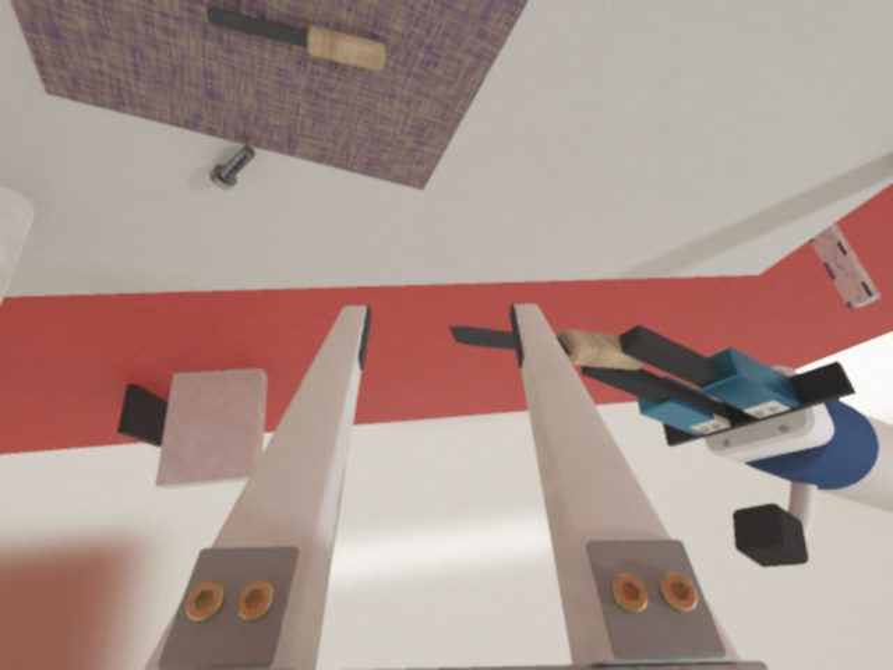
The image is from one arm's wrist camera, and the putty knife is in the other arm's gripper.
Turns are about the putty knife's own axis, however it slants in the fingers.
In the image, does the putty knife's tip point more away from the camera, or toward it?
Toward

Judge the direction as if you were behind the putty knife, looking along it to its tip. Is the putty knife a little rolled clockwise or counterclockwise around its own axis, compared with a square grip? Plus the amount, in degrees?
Clockwise, 19°

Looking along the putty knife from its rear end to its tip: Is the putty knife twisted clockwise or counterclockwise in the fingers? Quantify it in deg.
Clockwise, 19°

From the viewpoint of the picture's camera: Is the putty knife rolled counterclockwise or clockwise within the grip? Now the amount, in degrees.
Counterclockwise, 19°
